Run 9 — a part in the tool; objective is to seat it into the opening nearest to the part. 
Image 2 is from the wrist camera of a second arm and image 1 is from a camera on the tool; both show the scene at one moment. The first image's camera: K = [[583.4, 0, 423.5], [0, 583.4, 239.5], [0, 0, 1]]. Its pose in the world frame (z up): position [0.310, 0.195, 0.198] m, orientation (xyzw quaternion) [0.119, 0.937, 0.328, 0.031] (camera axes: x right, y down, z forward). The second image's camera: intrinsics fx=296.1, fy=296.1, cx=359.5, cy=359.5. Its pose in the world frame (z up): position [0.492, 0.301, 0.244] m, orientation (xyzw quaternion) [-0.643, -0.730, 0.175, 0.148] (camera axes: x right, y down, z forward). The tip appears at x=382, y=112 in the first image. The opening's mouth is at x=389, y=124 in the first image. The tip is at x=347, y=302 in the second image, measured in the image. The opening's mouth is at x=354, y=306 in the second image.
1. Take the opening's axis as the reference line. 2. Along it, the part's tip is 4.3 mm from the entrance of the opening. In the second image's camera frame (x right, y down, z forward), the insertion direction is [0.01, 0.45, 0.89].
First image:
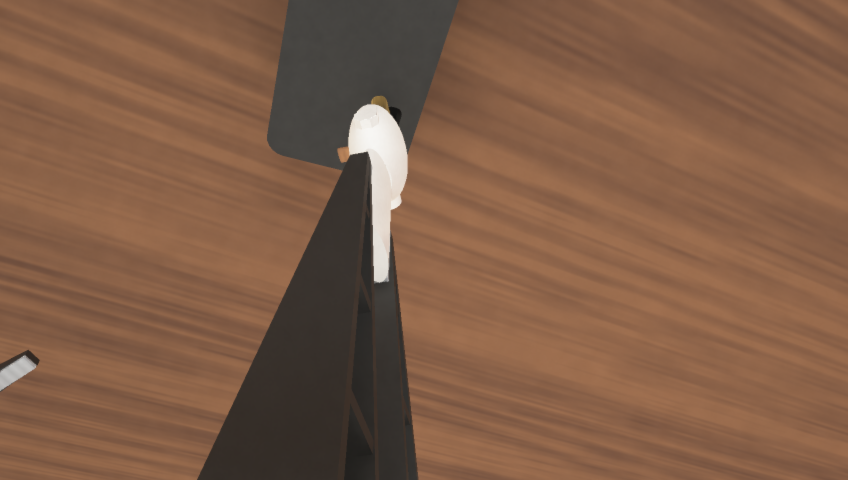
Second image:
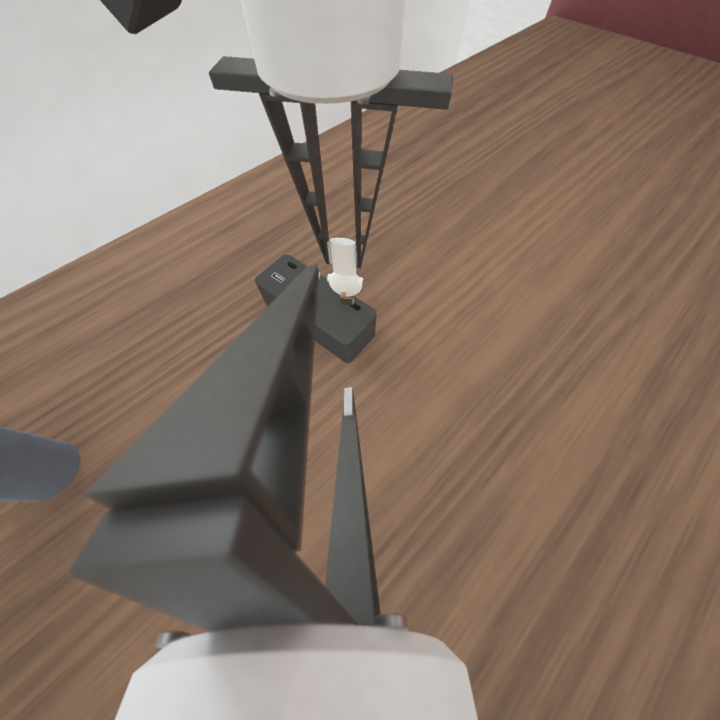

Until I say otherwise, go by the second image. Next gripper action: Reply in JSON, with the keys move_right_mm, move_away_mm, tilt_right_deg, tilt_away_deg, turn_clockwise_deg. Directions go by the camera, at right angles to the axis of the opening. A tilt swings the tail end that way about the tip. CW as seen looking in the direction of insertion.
{"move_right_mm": 6.4, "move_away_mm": -0.8, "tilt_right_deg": 0, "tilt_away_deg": 0, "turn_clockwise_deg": 28}
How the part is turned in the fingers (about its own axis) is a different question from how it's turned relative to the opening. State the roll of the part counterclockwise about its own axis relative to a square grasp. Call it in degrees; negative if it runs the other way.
0
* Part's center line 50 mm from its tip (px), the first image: x=374, y=209
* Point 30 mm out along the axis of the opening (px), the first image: x=387, y=176
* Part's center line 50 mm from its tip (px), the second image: x=343, y=258
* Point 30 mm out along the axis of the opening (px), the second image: x=353, y=282
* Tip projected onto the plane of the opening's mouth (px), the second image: x=347, y=305
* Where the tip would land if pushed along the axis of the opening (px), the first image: x=382, y=105
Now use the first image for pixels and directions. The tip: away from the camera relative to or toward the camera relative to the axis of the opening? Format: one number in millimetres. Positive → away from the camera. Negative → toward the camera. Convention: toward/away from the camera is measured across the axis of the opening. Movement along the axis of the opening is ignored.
-6
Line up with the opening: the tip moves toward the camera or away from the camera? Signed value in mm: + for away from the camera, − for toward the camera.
6
